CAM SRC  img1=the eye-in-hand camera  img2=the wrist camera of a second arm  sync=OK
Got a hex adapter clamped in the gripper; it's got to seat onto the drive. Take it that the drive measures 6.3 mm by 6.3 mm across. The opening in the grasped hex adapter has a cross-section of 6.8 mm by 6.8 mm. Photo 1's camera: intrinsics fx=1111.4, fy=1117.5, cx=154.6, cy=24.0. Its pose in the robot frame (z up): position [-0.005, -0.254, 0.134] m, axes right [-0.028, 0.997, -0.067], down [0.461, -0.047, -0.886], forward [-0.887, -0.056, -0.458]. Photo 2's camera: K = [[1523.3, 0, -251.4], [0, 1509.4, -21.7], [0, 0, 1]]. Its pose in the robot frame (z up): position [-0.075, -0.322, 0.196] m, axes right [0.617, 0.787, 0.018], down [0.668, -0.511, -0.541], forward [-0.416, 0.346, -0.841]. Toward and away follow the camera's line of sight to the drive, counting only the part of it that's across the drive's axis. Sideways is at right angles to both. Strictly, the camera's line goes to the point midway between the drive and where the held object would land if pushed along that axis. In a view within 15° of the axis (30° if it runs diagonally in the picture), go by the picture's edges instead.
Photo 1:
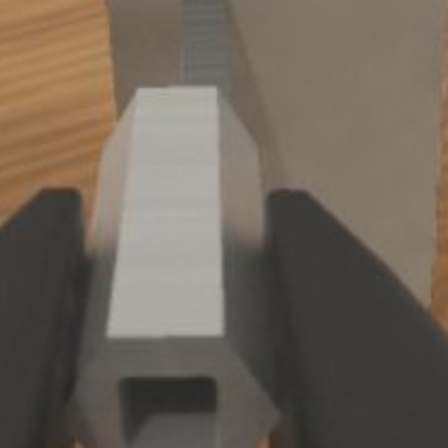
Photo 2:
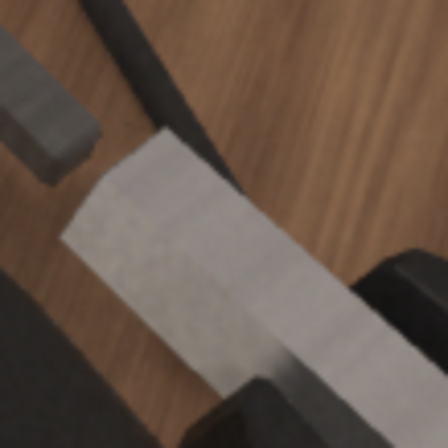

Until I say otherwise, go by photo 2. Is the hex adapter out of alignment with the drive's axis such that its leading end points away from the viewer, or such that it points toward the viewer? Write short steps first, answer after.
If it were straight, the hex adapter would be seen about 80° from end-on
It's seen about 75° from end-on
Its tail end leans 80 - 75 = 5° toward the viewer, so its leading end points away from the viewer
Answer: Away

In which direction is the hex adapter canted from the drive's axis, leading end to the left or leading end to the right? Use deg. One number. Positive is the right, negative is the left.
-2

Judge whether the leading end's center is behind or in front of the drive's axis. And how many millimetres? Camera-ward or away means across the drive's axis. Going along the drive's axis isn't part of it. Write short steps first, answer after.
Photo 2: leading end at x=119, y=188, drive at x=78, y=161
Photo 1: leading end at x=179, y=146, drive at x=209, y=172
Let g be the gap along the axis, d the offset away from photo 2's camera, and s the offset to the right in photo 2
s ≈ 0.9 mm
In photo 2 it looks 4.2 mm out along the axis: 0.98 g + 0.2 d = 4.2
In photo 1 it looks -2.6 mm out along the axis: 0.57 g + 0.72 d - 0.39 s = -2.6
Solving: g = 5.9 mm, d = -7.8 mm
Answer: In front, 7.8 mm
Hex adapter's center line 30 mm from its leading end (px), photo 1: x=172, y=336
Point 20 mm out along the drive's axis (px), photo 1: x=212, y=298
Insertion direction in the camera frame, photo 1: [0.03, -0.46, 0.89]
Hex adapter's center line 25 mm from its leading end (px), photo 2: x=344, y=397
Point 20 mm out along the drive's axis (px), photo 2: x=235, y=318
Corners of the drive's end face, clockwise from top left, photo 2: x=63, y=164, x=103, y=133, x=91, y=158, x=53, y=187
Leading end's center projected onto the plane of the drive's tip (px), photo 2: x=73, y=142
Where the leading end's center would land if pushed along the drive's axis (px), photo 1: x=180, y=115

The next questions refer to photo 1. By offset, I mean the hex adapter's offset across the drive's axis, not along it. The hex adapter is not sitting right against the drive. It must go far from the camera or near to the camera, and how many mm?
Far from the camera, by 7.2 mm.
